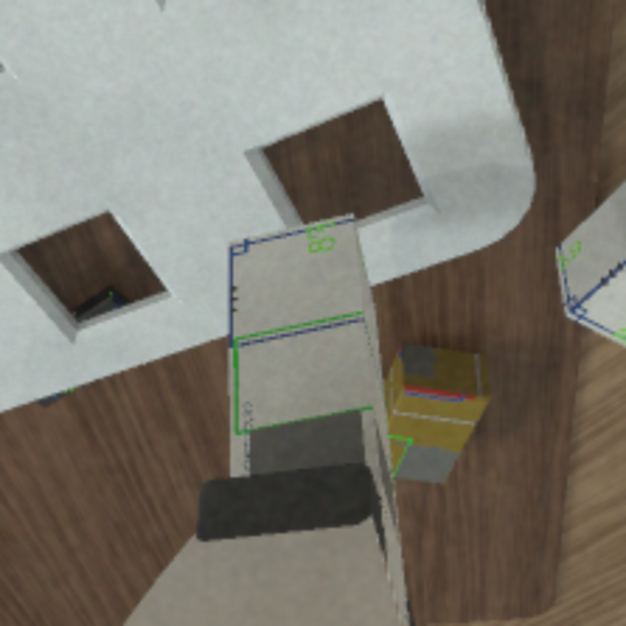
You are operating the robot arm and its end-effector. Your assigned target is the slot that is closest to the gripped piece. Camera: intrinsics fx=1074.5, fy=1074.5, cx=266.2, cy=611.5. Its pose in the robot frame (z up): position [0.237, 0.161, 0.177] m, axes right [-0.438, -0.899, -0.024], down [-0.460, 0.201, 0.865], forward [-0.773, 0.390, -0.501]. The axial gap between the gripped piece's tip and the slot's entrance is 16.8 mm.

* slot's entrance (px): [344, 184]
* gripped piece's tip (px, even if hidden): [304, 273]
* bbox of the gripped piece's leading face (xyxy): [233, 214, 370, 326]
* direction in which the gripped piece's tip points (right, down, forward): [-0.02, -0.86, 0.52]
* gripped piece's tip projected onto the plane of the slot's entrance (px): [304, 199]
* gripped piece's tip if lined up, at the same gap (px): [345, 258]

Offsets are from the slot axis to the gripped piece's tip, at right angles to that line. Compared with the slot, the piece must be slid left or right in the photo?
Right

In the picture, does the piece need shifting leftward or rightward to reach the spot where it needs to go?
It needs shifting rightward.

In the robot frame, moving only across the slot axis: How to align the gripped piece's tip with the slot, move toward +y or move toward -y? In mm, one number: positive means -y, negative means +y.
6.9

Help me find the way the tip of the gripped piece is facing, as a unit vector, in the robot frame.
[0.01, 0.05, -1.00]

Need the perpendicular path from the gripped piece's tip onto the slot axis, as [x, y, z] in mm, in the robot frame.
[0.1, -6.9, 0.0]

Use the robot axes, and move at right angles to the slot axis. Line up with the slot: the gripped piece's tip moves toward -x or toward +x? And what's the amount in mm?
+x, 0.1 mm

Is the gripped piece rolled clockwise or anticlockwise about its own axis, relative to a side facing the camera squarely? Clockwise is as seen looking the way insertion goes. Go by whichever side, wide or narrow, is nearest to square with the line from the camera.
anticlockwise

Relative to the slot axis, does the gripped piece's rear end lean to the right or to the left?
right

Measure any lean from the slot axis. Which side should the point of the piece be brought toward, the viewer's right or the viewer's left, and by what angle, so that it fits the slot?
The viewer's right, 2.8°

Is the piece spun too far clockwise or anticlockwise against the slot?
clockwise

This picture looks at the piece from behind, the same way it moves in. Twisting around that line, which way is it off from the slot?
Clockwise.

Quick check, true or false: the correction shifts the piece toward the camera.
True

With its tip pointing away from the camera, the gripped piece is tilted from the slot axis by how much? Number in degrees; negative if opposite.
0.8
